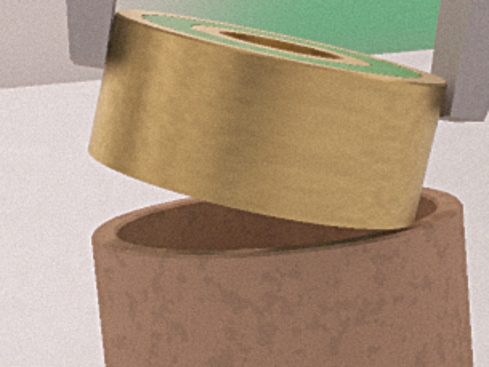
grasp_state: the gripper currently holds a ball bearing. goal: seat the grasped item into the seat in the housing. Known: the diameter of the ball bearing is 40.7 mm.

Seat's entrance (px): [275, 215]
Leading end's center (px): [250, 182]
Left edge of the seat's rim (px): [116, 229]
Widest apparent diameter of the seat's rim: 321 px
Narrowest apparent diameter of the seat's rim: 57 px
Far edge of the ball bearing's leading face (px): [249, 158]
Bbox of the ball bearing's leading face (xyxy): [87, 141, 413, 229]
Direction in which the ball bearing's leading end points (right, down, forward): [-0.20, 0.96, 0.20]
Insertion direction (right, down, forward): [0.10, 0.98, 0.18]
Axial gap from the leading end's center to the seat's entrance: 6.2 mm
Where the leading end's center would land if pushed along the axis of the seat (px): [255, 232]
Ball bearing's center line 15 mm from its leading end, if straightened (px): [239, 60]

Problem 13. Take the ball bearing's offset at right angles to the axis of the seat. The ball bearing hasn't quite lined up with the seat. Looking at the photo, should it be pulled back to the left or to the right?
It should be pulled back to the right.

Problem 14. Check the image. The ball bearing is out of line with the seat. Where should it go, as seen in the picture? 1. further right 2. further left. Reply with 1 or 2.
1

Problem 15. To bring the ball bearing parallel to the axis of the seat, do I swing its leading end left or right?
Right

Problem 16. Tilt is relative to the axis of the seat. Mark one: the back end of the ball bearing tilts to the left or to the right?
right

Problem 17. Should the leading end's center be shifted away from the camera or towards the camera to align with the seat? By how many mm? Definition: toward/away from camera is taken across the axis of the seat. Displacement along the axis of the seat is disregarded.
Away, 10.7 mm

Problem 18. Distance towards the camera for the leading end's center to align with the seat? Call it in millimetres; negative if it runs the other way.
-10.7
